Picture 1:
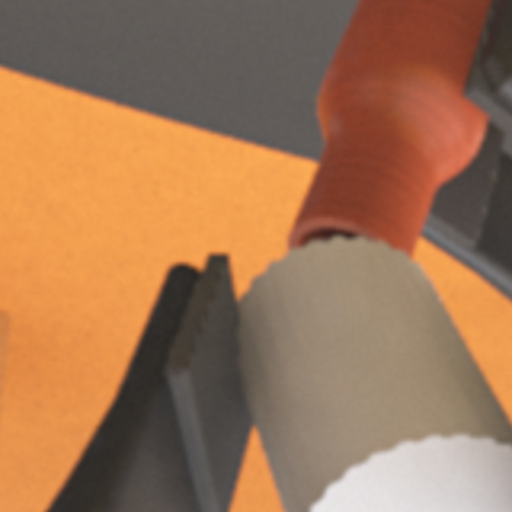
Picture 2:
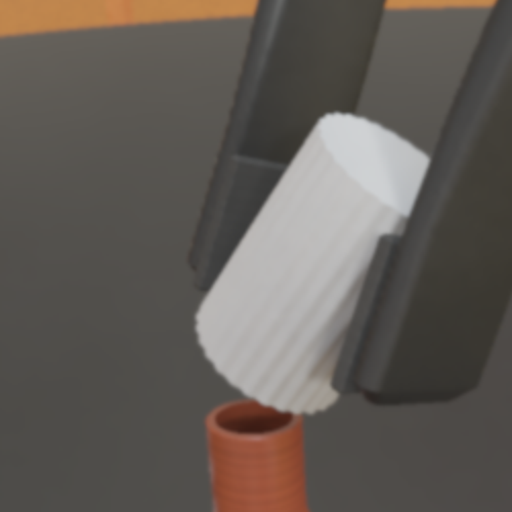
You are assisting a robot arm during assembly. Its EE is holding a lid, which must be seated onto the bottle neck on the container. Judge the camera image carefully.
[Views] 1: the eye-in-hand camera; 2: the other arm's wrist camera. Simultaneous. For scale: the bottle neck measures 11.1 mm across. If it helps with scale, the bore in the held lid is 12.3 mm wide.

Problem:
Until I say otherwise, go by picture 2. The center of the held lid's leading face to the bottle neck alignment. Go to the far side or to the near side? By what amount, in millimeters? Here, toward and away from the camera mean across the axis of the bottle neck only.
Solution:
far side, 0.7 mm
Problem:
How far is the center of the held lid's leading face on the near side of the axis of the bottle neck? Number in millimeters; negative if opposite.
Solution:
0.7
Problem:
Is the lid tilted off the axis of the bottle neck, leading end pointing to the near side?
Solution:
no
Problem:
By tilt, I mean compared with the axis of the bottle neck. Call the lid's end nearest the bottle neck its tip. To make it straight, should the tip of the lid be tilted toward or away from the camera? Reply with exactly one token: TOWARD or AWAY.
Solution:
TOWARD
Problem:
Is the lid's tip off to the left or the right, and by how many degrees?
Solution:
The left, 30°
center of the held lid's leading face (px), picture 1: (335, 326)
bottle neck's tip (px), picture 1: (345, 261)
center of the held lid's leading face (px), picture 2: (269, 351)
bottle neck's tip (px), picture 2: (253, 417)
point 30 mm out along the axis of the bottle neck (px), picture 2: (242, 156)
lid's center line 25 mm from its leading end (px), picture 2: (391, 178)
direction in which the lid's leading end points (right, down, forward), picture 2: [-0.56, 0.74, 0.37]
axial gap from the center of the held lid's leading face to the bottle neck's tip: 8.3 mm
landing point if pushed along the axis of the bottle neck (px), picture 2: (272, 419)
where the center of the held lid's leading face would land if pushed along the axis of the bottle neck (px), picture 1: (362, 254)
